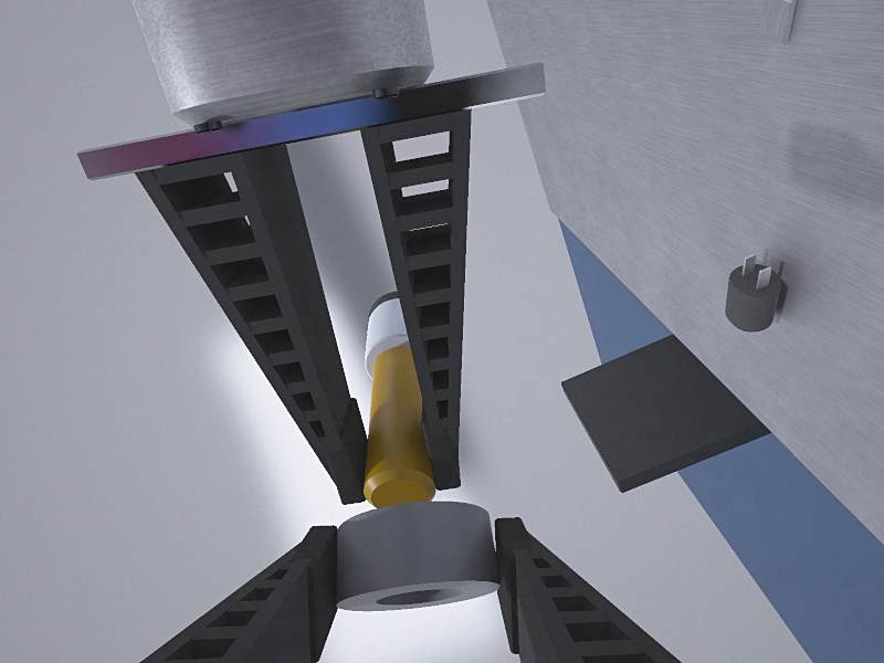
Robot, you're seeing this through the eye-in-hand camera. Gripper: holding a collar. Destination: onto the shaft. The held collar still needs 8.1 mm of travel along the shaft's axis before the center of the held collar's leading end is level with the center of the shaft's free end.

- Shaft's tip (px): (399, 497)
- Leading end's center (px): (414, 524)
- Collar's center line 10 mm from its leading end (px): (417, 568)
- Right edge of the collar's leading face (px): (488, 517)
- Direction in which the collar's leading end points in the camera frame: [-0.11, -0.81, 0.57]
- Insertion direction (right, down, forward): [-0.06, -0.59, 0.81]
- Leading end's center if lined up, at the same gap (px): (399, 525)
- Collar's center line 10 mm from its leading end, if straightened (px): (414, 563)

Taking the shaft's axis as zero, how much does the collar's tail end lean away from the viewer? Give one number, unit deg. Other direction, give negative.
19

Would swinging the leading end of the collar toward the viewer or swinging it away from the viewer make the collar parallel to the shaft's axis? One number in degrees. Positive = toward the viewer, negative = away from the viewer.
-19

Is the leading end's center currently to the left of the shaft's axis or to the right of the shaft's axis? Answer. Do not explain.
Right

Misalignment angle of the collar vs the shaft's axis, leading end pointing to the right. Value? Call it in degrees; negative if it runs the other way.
-4

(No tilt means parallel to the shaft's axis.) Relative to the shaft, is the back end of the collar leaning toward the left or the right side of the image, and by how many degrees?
Toward the right side, 4 degrees
